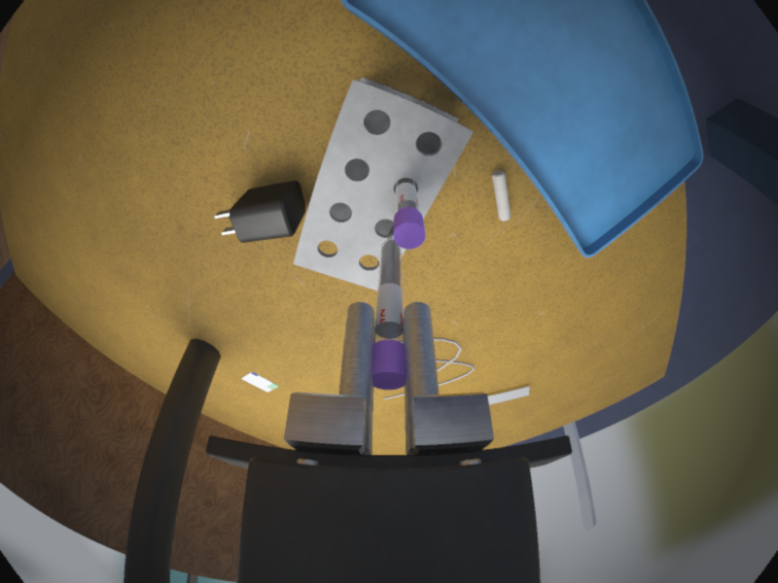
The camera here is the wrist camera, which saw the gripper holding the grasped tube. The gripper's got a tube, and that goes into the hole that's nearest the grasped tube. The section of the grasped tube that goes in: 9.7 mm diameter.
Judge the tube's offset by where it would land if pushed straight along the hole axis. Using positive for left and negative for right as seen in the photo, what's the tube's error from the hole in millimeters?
-3 mm
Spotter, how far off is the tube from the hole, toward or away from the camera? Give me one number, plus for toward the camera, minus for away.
+1 mm
